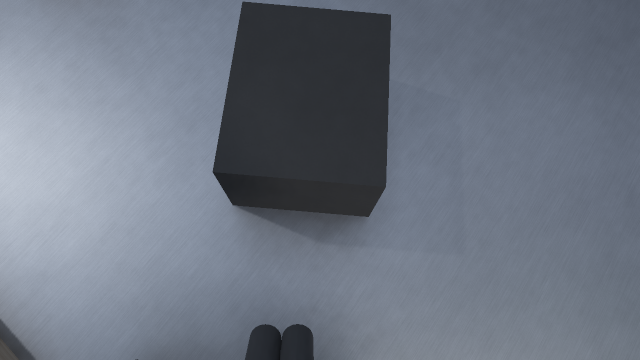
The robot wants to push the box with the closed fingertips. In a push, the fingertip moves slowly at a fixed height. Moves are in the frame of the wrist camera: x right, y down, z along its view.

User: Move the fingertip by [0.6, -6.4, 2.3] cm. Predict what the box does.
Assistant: It slides along with almost no turn.
